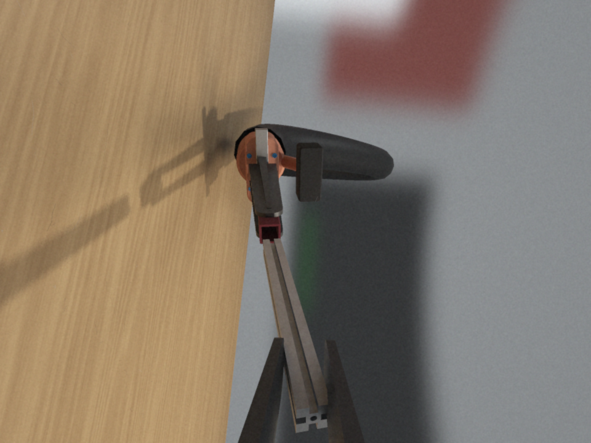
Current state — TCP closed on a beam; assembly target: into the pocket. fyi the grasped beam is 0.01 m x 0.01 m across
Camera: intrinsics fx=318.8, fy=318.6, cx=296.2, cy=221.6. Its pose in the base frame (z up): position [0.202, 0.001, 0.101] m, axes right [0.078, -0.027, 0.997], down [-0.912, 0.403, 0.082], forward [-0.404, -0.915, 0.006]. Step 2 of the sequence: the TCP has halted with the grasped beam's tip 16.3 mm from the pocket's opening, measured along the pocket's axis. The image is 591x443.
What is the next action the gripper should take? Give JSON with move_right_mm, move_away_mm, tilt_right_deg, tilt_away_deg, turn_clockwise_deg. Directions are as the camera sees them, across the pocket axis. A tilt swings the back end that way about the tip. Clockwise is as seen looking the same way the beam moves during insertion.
{"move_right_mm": 0.0, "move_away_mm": 0.0, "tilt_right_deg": -3, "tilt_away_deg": 0, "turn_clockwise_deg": 0}
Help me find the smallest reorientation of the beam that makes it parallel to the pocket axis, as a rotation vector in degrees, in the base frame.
[-3, 0, 0]
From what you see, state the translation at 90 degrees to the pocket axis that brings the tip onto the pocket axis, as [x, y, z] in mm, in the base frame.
[0.0, 0.0, 0.0]
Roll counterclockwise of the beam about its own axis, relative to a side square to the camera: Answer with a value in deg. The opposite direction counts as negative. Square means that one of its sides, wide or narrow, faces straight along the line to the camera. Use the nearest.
-11
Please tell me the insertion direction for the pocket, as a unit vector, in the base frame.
[0.00, -0.99, -0.16]
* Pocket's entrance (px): [270, 234]
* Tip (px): [271, 246]
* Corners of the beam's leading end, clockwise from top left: [262, 239], [280, 238], [280, 253], [263, 255]
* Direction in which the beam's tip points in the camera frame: [-0.19, -0.41, 0.89]
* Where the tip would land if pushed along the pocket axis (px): [270, 234]
